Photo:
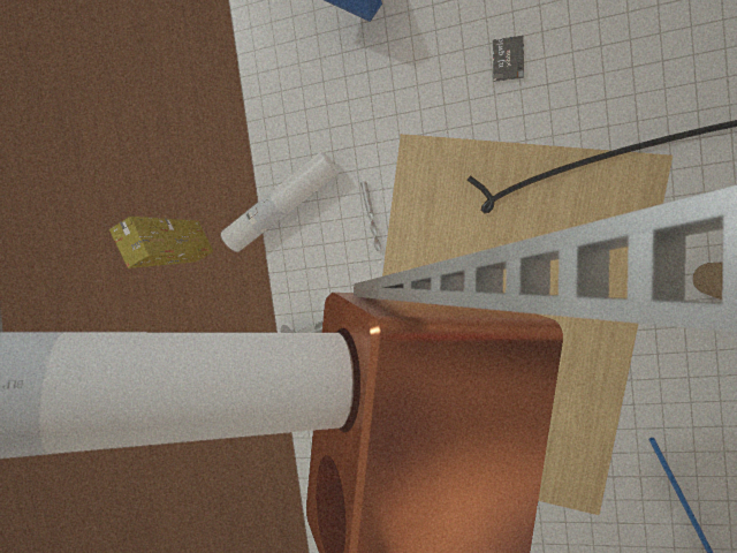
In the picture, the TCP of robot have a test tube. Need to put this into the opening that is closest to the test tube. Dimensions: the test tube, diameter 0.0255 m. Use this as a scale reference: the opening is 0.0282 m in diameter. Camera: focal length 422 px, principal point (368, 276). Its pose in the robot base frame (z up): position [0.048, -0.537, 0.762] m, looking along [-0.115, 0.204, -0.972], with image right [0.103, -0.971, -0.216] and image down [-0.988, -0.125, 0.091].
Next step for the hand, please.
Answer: It's lined up and straight, so guide it straight in.
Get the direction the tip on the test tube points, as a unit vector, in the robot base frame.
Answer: [0.00, -0.82, -0.57]
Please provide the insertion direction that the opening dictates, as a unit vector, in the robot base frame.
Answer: [0.00, -0.82, -0.57]
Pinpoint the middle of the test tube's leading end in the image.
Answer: (339, 379)
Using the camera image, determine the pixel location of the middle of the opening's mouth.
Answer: (342, 378)
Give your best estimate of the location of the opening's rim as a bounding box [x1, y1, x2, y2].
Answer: [327, 328, 360, 432]
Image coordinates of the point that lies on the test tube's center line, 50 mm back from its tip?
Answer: (135, 387)
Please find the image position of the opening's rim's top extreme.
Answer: (340, 328)
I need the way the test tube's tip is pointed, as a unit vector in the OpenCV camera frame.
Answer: [0.92, 0.05, 0.38]
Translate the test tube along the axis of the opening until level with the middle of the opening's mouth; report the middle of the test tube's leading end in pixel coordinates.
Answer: (342, 378)
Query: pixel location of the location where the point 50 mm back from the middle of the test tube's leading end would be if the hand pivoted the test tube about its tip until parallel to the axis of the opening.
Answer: (135, 387)
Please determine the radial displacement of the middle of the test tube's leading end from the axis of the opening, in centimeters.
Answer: 0.0 cm
